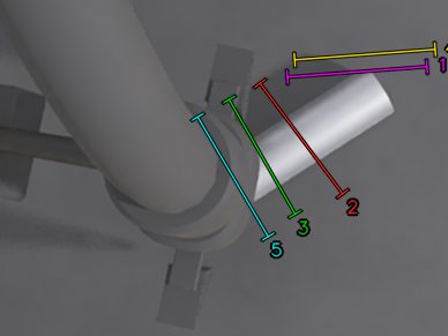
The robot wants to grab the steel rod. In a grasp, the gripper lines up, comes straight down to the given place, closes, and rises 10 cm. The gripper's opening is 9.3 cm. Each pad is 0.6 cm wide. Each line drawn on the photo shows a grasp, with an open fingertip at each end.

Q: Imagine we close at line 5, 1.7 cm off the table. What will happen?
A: It swings in the fingers, since they grip too far from its center of mass.
